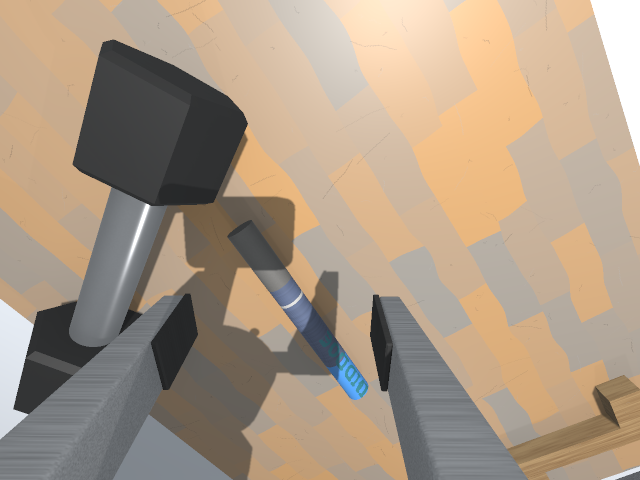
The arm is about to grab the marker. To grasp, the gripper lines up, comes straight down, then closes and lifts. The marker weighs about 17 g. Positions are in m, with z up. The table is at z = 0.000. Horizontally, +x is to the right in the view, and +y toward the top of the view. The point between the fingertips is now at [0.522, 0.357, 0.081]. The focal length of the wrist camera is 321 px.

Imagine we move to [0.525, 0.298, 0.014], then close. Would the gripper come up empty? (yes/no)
yes

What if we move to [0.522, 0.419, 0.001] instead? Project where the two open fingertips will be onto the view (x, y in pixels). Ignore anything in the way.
[233, 111] and [356, 112]

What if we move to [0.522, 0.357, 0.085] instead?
[190, 321] and [373, 322]
